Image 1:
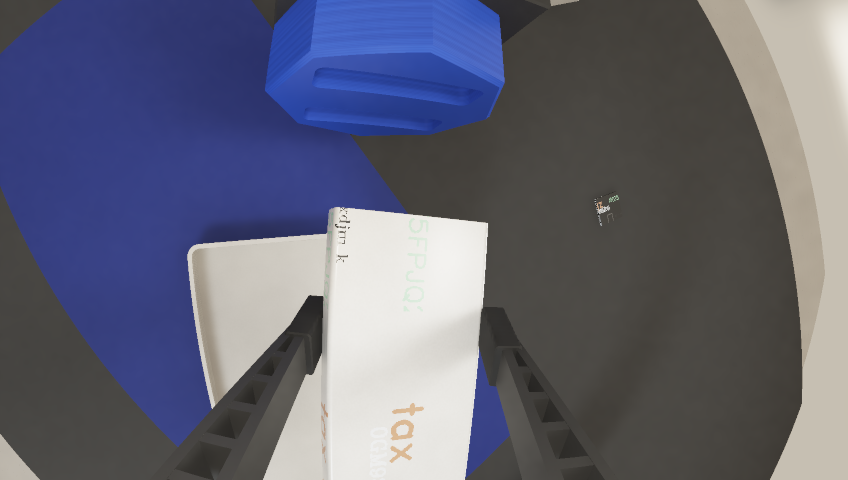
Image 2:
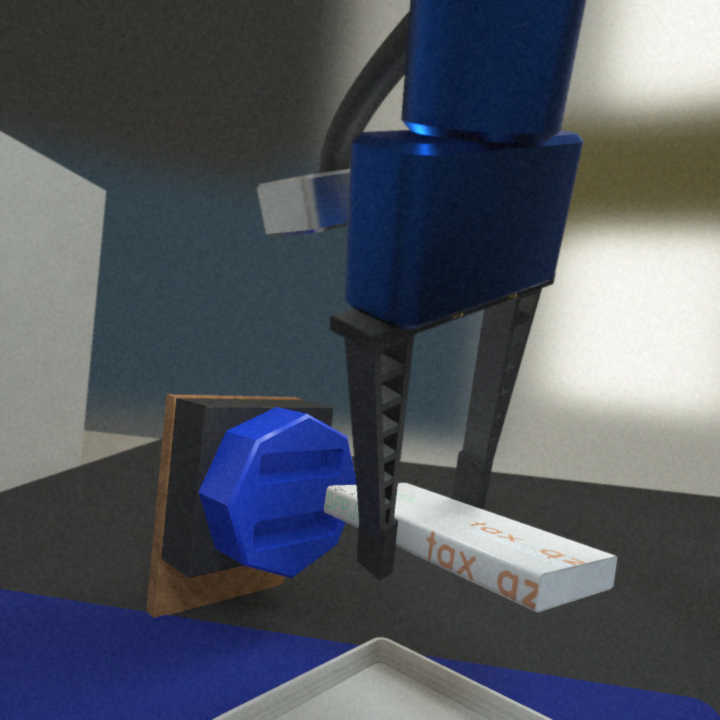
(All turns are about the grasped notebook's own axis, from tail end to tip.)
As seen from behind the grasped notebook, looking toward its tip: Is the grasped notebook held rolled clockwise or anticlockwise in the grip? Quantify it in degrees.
Clockwise, 23°
